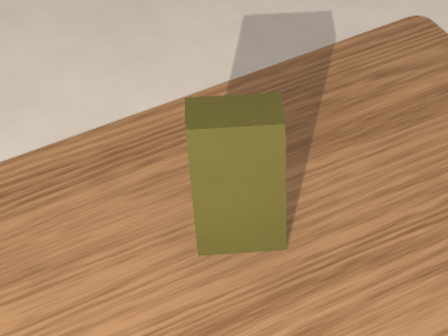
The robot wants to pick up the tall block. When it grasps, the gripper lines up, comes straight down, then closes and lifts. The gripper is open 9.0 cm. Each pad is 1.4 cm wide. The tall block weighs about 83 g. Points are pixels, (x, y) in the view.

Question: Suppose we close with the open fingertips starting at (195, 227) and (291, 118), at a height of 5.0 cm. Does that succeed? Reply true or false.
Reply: true
